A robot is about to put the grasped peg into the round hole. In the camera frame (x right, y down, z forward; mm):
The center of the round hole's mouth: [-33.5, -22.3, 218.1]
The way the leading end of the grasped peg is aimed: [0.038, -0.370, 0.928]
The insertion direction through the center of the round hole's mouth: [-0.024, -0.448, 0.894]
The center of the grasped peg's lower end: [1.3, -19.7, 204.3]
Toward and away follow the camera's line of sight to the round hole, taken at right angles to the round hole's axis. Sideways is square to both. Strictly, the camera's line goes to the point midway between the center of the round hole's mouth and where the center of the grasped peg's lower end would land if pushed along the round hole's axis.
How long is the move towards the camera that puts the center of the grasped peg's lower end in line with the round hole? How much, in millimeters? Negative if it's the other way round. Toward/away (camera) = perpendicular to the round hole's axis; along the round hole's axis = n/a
-8.9
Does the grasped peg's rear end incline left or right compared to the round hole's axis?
left
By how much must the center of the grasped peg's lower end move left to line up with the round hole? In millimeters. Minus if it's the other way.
33.6
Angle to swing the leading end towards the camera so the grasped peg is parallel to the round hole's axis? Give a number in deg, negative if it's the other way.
4
